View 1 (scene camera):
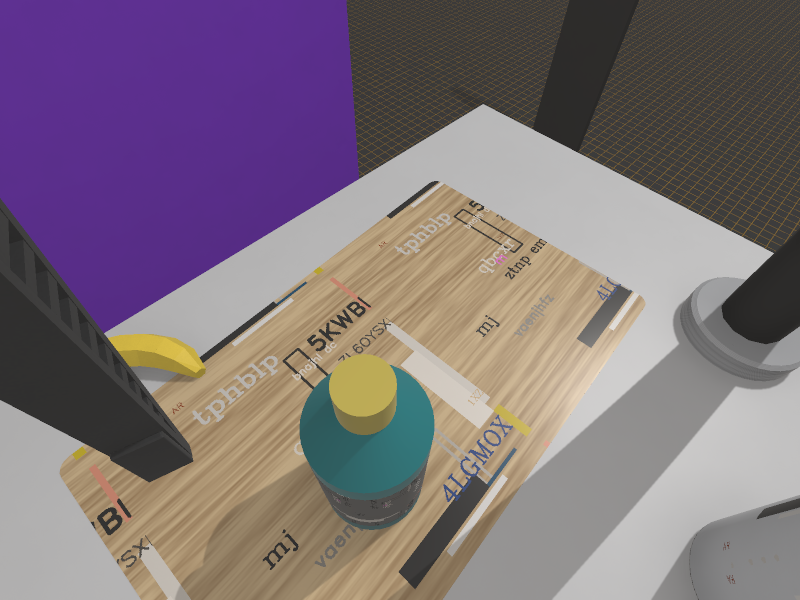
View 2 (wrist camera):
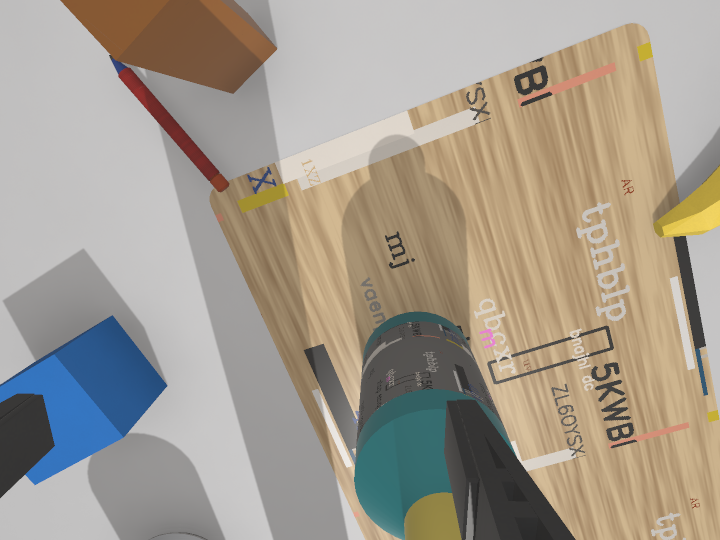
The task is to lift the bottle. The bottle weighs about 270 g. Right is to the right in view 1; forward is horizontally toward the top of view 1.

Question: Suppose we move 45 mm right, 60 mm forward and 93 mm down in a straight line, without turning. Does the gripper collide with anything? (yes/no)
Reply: yes
